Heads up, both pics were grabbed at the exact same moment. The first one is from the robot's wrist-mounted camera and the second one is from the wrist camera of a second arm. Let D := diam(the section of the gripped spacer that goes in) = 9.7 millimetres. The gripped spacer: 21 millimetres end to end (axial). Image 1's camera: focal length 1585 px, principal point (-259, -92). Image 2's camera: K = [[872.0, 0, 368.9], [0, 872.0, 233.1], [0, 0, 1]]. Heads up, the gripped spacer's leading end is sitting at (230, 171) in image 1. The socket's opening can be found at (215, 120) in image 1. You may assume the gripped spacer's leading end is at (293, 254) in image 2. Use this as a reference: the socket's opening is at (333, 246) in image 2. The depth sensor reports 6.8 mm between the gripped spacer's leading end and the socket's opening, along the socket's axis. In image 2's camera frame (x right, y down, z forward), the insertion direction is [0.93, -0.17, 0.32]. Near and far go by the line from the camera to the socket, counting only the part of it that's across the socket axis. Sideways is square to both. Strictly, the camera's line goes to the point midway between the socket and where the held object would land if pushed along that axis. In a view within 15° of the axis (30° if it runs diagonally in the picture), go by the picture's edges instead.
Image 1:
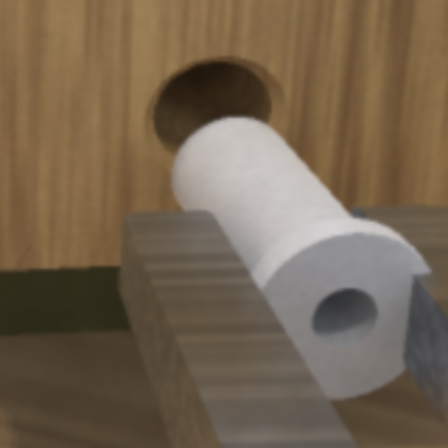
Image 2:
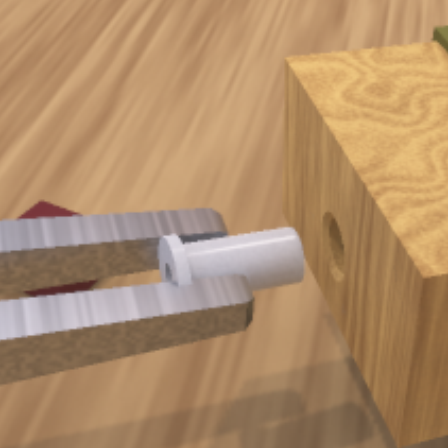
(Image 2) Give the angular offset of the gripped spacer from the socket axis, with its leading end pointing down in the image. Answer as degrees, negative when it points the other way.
0

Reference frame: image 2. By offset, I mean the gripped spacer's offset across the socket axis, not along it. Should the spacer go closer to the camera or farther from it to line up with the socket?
Closer

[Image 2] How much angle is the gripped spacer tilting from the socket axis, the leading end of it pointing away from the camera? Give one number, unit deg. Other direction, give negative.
6

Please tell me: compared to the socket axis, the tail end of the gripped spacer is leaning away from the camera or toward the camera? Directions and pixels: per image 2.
Toward

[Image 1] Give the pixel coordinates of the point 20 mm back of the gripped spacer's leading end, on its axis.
(336, 306)

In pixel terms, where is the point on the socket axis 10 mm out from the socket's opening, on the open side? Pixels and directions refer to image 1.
(251, 183)

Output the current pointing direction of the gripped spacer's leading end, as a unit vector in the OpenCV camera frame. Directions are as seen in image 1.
[-0.07, -0.31, 0.95]

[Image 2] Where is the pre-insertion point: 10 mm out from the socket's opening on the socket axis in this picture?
(276, 256)

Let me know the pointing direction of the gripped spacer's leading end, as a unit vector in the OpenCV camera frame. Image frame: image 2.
[0.90, -0.15, 0.42]

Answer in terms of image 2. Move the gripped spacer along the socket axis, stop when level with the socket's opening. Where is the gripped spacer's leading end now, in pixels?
(331, 248)

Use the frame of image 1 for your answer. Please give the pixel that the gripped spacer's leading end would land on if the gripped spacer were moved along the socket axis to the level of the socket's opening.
(207, 129)

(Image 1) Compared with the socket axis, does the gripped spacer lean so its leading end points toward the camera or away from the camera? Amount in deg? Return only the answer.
Away, 2°

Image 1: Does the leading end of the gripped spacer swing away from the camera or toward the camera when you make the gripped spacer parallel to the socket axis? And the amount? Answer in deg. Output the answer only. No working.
Toward, 2°
